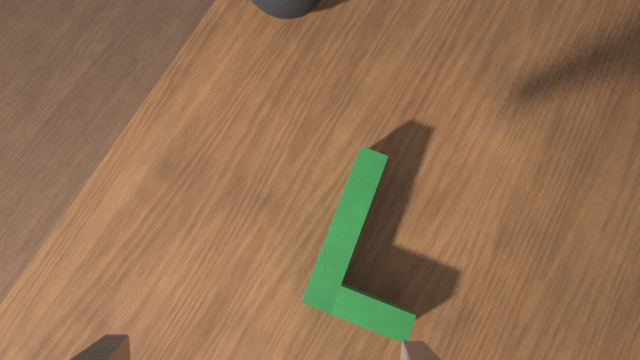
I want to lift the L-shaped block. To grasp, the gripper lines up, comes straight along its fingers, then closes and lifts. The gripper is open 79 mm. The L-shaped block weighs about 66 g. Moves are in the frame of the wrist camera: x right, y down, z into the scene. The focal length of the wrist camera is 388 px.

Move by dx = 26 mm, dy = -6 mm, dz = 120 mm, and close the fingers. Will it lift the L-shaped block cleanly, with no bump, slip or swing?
Yes

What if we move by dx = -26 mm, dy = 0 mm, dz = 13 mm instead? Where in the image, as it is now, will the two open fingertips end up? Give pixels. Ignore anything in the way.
(72, 336) and (314, 341)

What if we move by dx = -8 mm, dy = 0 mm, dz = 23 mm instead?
(140, 325) and (364, 330)

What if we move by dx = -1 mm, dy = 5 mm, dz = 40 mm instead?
(177, 321) and (376, 325)
